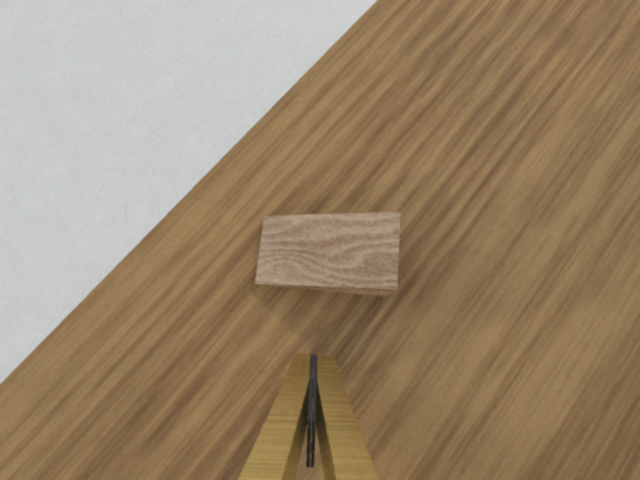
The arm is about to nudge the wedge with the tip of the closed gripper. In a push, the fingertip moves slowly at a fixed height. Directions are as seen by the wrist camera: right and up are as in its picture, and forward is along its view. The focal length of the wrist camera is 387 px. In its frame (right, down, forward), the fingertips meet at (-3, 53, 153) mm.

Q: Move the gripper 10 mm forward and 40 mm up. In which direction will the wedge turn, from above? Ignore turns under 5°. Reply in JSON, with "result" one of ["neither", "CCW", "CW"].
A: {"result": "CW"}
